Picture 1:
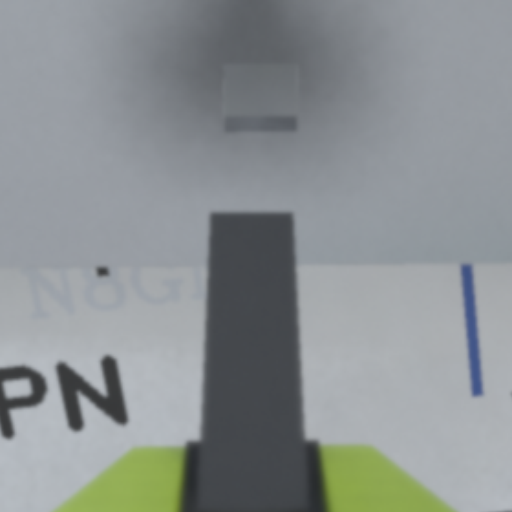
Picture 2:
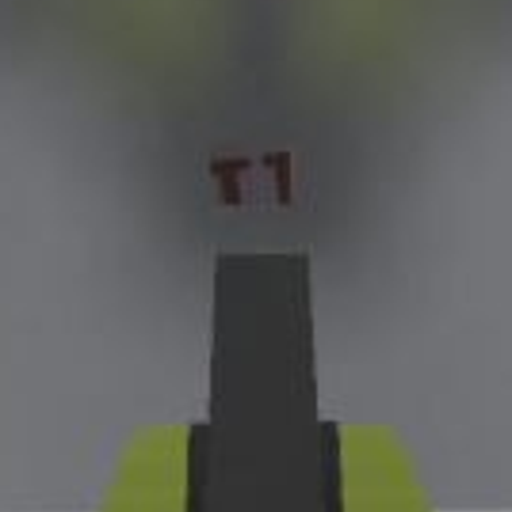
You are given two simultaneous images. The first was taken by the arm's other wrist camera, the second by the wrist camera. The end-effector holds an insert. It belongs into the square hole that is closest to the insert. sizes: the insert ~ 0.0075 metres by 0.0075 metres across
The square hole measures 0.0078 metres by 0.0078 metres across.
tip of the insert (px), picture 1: (251, 248)
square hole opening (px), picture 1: (260, 98)
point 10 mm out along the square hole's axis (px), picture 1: (261, 136)
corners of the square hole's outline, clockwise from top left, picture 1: (223, 64), (297, 63), (297, 131), (224, 132)
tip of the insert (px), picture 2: (262, 296)
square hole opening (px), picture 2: (250, 182)
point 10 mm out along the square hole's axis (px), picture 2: (250, 219)
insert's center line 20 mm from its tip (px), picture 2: (263, 403)
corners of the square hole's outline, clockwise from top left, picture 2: (209, 144), (291, 143), (292, 219), (210, 220)
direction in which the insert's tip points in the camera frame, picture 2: [0.03, -0.37, 0.93]
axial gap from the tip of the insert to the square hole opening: 31.8 mm
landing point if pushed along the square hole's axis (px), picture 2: (261, 166)
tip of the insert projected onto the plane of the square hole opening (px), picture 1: (251, 112)

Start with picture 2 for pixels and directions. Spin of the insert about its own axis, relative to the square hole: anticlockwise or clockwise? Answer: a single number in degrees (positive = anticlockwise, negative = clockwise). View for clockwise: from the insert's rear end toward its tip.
0

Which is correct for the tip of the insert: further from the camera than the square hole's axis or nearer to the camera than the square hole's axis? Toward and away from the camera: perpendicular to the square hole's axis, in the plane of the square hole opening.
nearer

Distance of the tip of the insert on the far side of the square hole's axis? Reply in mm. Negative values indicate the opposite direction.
-1.7

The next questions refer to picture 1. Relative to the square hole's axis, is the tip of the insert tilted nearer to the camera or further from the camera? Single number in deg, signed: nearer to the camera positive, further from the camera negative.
0
